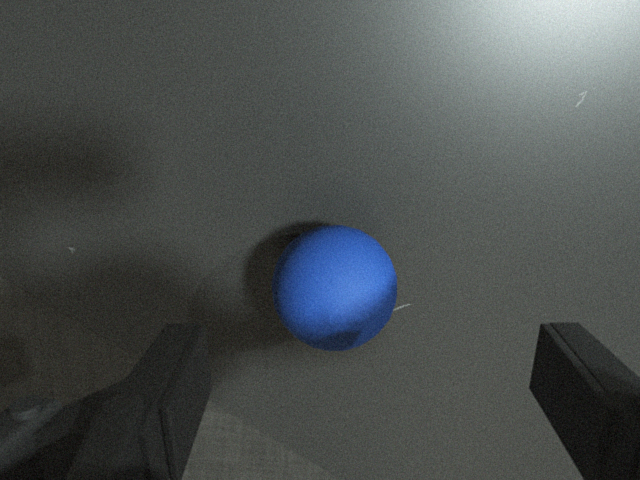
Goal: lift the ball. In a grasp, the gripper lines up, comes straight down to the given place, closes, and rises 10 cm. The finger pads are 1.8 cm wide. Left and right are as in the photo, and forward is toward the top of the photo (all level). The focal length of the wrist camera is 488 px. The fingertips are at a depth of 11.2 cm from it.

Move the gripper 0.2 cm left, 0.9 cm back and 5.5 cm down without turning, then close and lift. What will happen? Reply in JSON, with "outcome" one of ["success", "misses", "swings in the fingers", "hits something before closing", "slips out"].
{"outcome": "success"}

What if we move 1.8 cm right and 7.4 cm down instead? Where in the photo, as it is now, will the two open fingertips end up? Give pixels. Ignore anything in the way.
(302, 239) and (503, 238)
